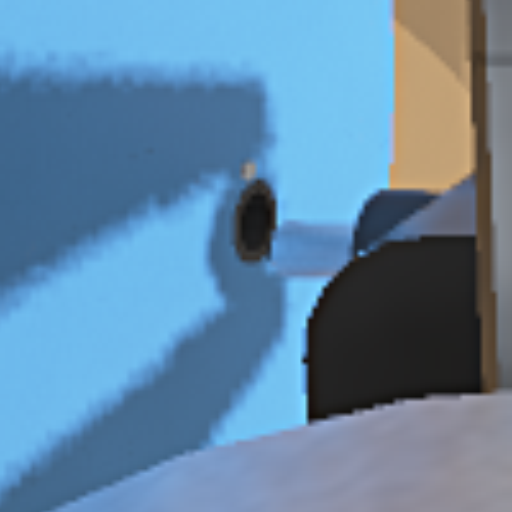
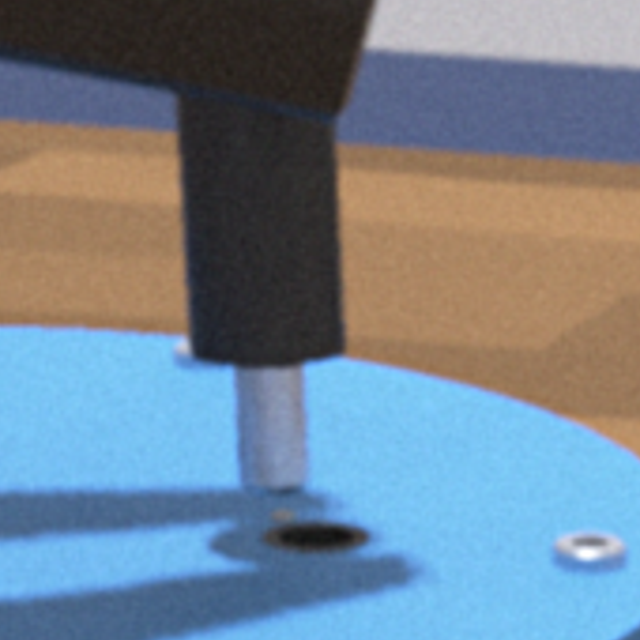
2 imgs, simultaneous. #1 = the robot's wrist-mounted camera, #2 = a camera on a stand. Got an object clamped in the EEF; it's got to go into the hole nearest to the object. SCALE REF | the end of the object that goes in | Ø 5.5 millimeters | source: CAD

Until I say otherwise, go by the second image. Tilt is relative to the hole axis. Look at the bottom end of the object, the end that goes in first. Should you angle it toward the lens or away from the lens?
away

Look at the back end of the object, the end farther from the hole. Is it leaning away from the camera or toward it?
Away

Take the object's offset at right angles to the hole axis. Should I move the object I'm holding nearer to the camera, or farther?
I should move it farther.

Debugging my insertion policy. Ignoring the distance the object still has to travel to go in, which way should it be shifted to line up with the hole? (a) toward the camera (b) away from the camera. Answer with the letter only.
b
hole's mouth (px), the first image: [255, 222]
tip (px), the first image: [279, 249]
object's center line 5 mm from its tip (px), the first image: [325, 250]
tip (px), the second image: [275, 490]
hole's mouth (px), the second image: [316, 537]
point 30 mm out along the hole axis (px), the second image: [309, 168]
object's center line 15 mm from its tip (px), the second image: [265, 302]
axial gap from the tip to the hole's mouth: 4.6 mm
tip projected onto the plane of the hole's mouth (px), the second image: [276, 545]
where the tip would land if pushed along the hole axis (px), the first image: [237, 244]

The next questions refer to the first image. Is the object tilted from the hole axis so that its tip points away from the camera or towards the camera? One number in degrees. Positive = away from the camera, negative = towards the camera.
2

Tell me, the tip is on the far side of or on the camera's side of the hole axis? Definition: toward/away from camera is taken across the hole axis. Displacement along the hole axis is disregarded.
camera's side
